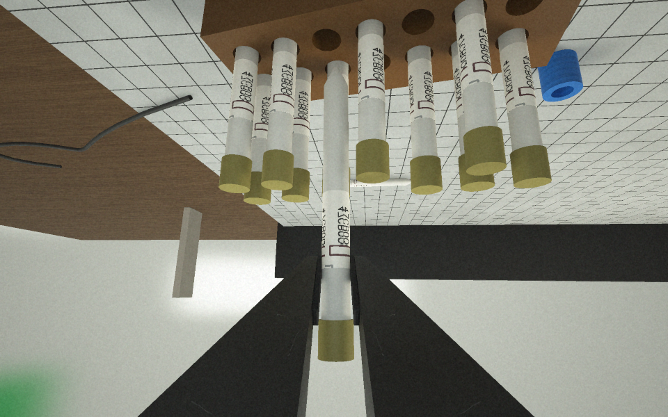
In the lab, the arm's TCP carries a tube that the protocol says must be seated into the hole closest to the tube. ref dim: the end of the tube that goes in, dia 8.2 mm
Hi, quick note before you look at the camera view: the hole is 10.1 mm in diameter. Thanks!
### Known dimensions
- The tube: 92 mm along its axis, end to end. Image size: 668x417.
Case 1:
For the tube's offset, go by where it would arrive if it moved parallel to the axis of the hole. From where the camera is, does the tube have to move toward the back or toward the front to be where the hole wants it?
front
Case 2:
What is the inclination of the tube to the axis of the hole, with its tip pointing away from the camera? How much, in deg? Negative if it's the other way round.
1.2
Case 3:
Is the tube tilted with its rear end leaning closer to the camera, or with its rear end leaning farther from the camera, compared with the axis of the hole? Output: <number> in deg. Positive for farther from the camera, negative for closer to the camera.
-1.2
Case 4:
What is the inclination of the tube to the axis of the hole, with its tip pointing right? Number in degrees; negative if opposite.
-0.8
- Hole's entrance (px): (326, 40)
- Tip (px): (335, 68)
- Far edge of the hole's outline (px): (326, 51)
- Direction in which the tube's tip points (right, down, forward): [0.00, -0.96, 0.26]
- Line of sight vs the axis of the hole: 47.7°
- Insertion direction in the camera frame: [0.01, -0.97, 0.24]
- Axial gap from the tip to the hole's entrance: 8.9 mm
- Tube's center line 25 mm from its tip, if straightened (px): (334, 134)
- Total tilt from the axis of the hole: 1.4°
